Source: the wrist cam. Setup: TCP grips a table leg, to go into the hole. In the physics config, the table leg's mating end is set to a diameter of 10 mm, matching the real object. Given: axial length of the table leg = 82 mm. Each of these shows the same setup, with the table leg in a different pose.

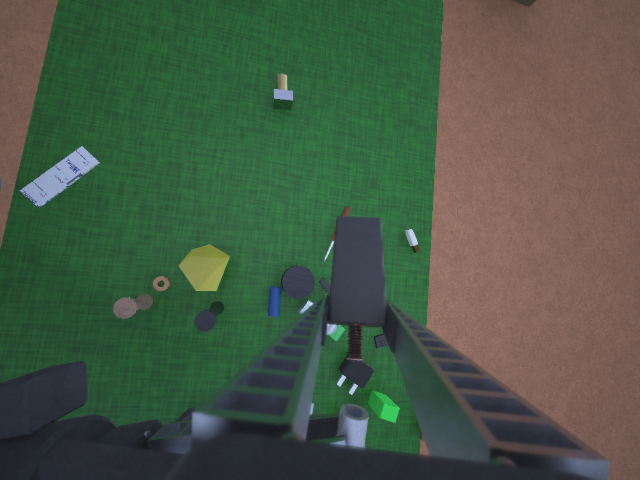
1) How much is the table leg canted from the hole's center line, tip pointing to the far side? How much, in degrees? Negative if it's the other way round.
-16
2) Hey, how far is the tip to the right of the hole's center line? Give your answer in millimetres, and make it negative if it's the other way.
-4
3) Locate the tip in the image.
(354,359)

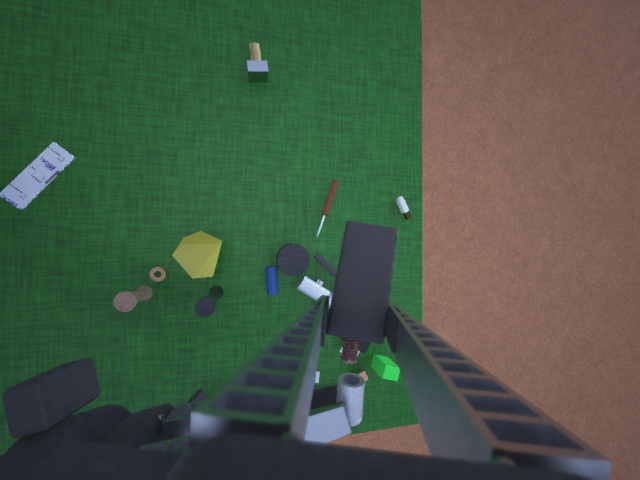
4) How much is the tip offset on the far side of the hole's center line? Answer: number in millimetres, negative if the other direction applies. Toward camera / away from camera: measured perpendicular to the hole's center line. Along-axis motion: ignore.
+3
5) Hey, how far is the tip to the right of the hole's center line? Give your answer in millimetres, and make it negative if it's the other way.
-2
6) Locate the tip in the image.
(348,359)

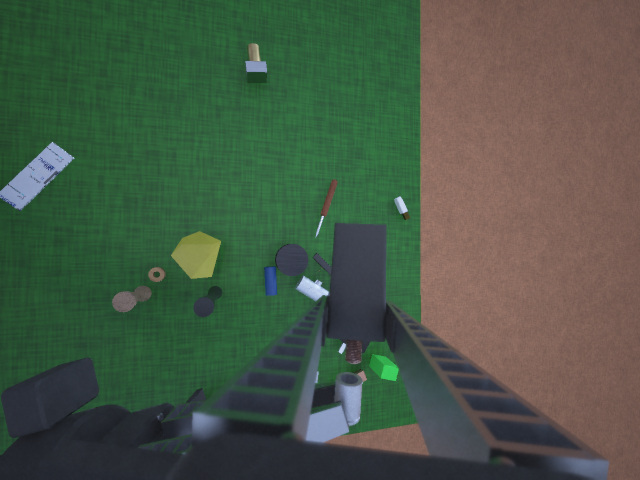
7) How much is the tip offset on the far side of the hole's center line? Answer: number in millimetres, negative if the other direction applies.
+3
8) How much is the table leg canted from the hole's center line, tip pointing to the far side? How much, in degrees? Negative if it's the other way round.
+1
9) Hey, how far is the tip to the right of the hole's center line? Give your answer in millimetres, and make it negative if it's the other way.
+2
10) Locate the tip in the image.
(353,360)

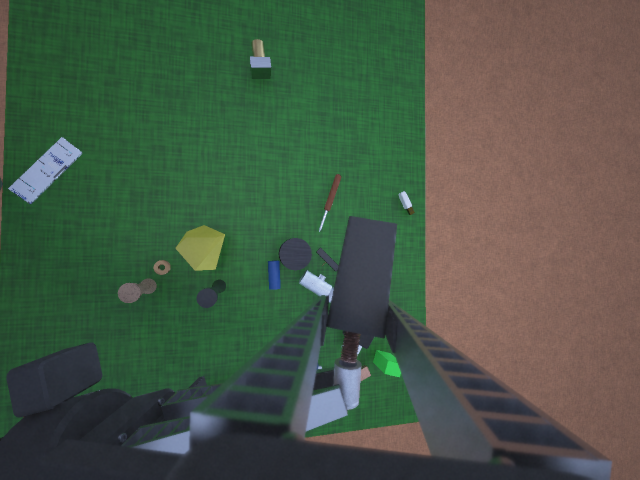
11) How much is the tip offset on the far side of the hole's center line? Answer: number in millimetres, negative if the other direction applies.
-1
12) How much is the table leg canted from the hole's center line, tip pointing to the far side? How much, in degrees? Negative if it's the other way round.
-9
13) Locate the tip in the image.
(348,360)

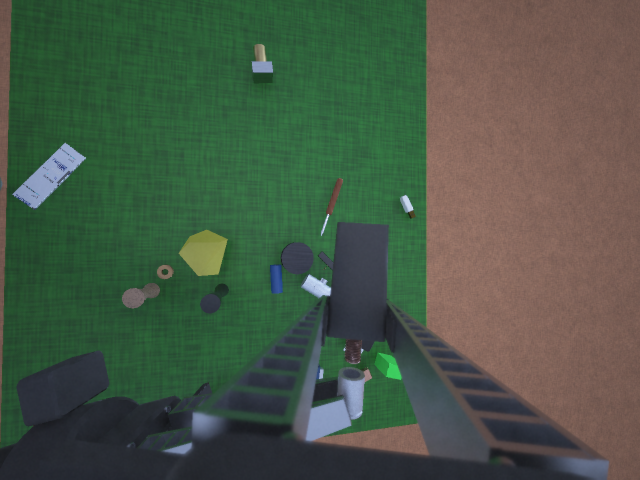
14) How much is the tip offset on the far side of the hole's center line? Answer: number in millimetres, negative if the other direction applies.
0
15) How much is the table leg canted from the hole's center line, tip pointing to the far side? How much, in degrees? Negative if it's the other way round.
0
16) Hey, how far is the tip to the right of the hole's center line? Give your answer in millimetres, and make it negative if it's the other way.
0
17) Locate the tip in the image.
(352,360)

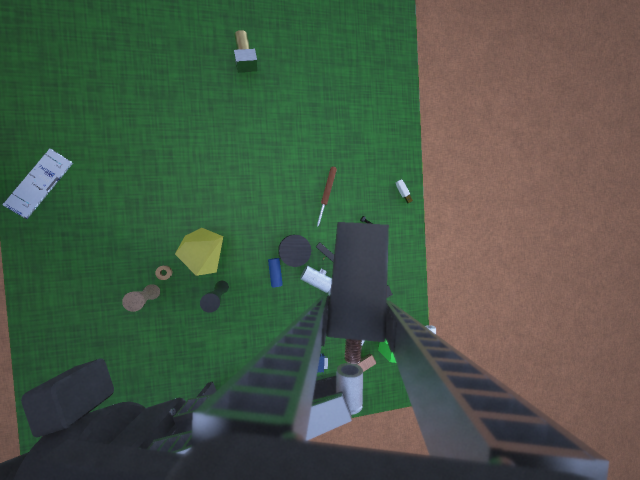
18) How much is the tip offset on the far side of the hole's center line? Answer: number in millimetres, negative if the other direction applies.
0
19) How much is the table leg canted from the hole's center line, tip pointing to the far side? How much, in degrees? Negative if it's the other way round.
-3
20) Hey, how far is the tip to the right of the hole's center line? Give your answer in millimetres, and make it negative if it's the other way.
+2
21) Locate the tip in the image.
(352,360)

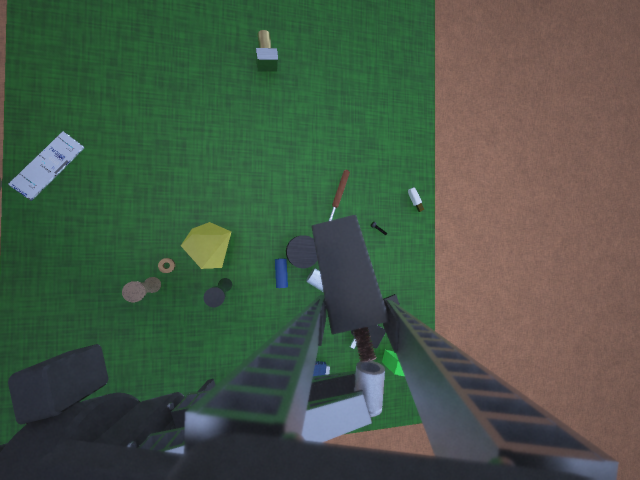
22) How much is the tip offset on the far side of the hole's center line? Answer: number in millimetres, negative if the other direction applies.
+4
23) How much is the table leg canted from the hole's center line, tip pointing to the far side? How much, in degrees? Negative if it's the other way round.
-14
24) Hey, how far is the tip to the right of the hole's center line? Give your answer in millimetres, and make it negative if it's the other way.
-2
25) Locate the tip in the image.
(368,359)
